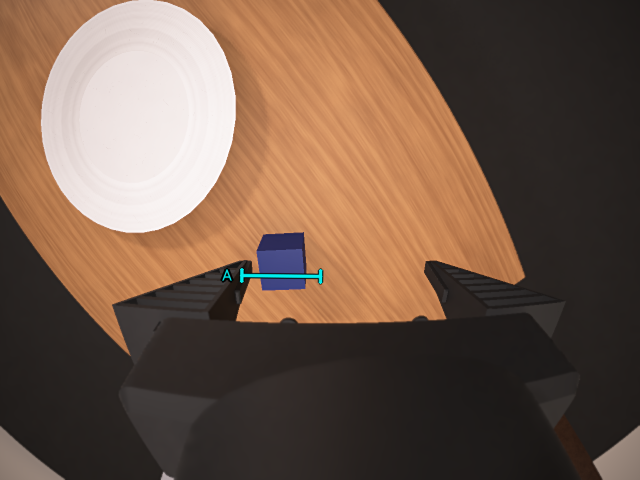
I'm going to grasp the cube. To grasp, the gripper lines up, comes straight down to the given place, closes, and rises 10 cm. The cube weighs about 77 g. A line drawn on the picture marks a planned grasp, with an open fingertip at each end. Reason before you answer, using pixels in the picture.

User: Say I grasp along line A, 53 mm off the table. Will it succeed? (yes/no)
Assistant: Open fingertips: [241, 275] and [320, 276]
Way in: clear.
Between the pads: nothing. They close 9 mm short of it.
Answer: no
